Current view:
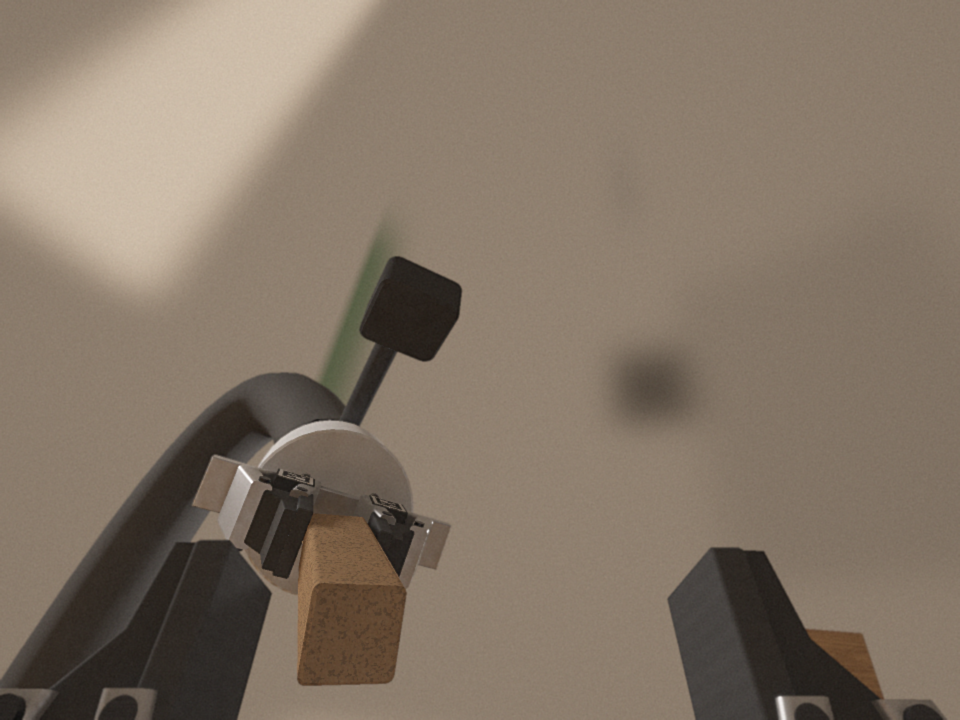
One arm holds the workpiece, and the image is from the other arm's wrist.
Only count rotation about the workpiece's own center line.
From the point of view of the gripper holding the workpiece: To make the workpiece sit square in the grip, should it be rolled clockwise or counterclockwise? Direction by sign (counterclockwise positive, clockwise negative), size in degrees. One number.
11

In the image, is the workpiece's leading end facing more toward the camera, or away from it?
toward

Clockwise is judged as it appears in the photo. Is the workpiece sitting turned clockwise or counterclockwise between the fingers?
counterclockwise

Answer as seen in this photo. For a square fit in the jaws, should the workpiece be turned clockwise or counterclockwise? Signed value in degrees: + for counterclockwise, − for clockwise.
-11

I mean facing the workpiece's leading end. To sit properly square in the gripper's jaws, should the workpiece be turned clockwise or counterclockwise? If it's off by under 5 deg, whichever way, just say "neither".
clockwise
